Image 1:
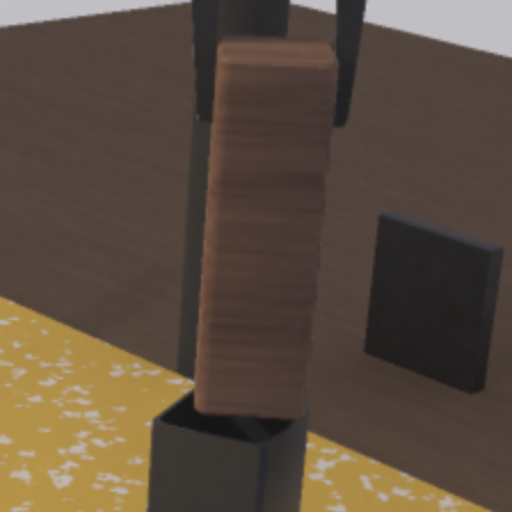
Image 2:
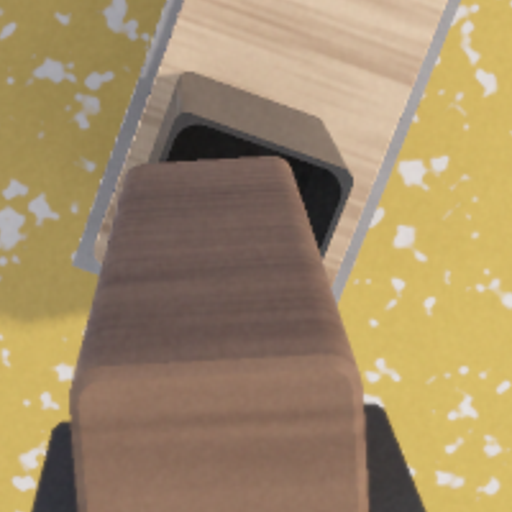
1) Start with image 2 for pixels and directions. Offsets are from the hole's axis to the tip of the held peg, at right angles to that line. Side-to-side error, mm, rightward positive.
-4.7 mm
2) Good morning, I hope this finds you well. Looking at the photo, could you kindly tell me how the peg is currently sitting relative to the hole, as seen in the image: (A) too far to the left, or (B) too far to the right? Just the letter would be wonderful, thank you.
A
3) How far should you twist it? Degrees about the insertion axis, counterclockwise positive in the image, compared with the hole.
-24
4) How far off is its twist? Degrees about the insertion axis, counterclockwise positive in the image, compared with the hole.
+24
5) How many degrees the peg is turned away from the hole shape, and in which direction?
24° counterclockwise
